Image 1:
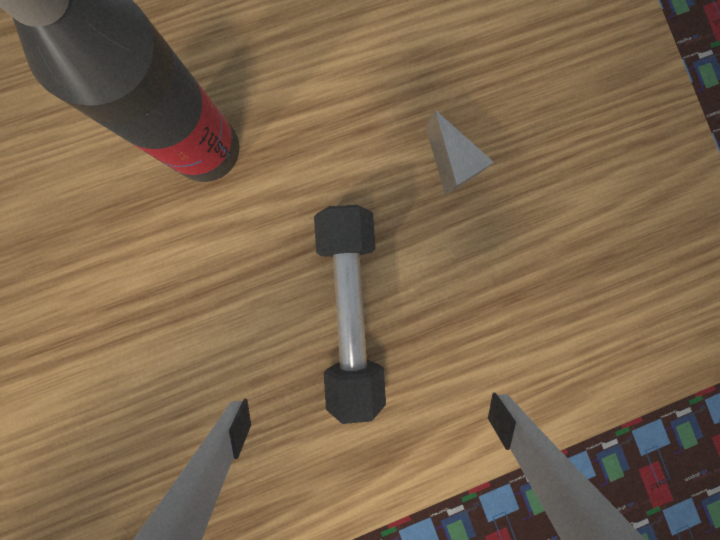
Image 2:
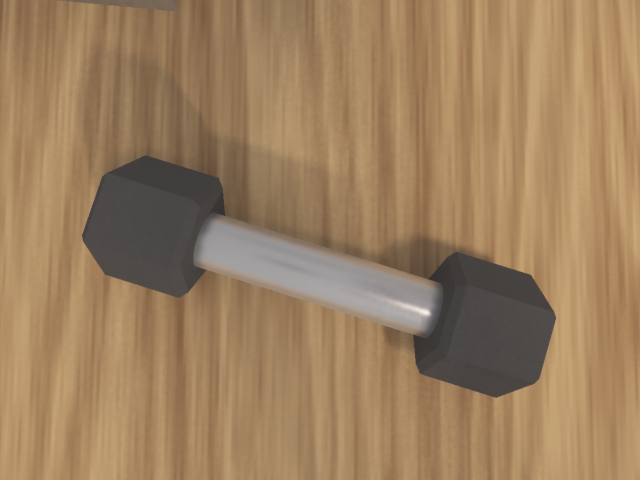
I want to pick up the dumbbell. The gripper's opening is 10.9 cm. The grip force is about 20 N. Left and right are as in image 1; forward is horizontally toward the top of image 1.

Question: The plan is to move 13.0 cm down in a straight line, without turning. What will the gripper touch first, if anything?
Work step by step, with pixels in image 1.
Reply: Path of the gripper's tip: [371, 408] to [360, 342]
Height above the table: 14.3 cm to 1.4 cm
Nothing is in the way.
Answer: Nothing
